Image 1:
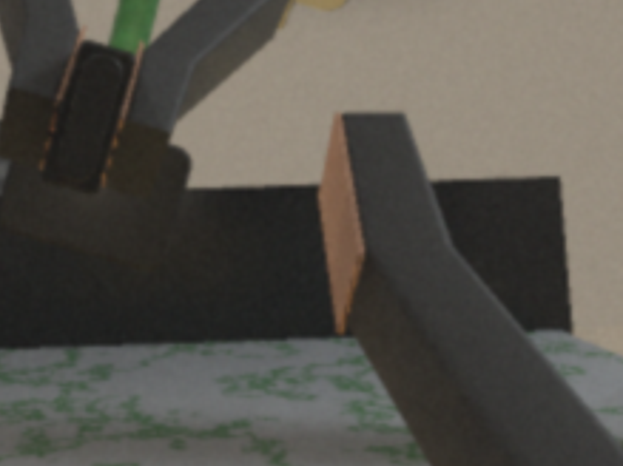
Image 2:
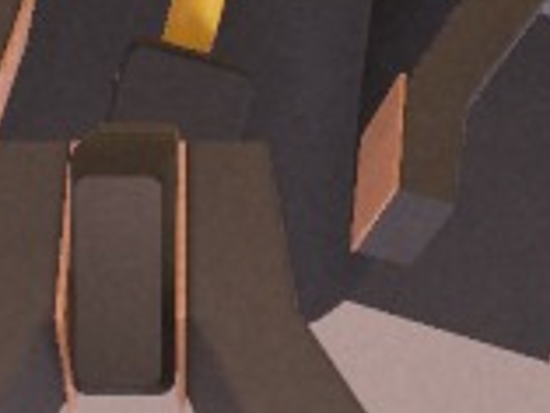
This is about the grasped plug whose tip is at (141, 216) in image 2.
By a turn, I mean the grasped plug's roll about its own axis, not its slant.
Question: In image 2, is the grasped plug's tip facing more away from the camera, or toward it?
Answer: Away
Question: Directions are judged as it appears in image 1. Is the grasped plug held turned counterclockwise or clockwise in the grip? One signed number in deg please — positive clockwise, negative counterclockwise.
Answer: 0
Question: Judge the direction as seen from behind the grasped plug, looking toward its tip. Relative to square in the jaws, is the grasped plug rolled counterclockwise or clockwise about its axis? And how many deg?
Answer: 0°
